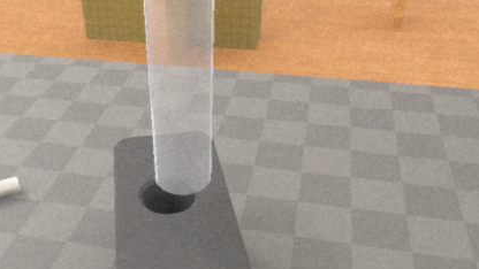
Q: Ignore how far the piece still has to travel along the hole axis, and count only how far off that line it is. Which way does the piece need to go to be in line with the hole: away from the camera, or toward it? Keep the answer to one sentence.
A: It needs to go away from the camera.
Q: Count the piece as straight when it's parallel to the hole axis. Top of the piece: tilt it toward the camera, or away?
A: Away
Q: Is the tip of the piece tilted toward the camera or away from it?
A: away
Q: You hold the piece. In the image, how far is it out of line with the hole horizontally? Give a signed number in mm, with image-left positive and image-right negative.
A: -8.0 mm
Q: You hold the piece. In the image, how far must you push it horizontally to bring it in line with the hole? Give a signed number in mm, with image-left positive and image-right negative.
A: +8.0 mm
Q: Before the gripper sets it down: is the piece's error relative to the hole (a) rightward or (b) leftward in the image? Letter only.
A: a
